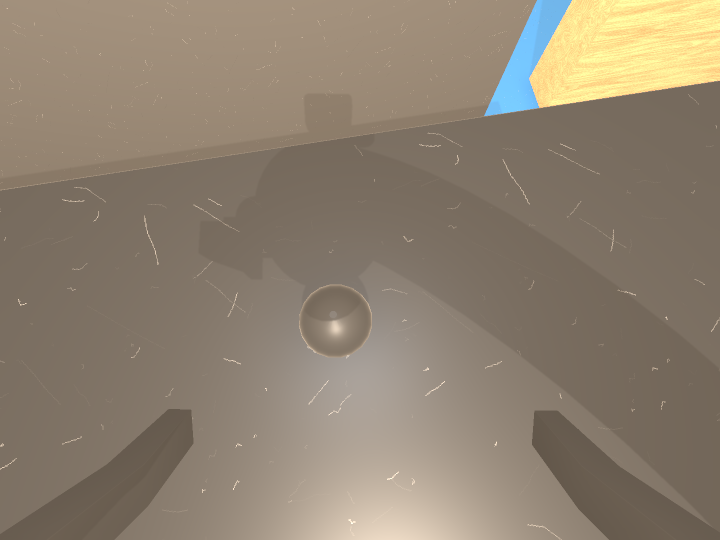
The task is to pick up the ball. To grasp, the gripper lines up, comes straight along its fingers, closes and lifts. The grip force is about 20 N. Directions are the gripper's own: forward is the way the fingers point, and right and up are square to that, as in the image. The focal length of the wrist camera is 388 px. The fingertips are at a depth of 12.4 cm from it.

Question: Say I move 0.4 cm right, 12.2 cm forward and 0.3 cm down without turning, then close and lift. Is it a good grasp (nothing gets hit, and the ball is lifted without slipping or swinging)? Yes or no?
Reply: Yes

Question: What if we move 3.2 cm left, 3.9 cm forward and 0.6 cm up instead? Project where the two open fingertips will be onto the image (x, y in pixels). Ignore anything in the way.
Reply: (155, 361) and (416, 362)

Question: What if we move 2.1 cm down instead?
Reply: (196, 485) and (528, 487)

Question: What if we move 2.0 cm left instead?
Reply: (130, 425) and (470, 426)

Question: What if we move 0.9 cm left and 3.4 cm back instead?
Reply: (90, 505) and (555, 507)
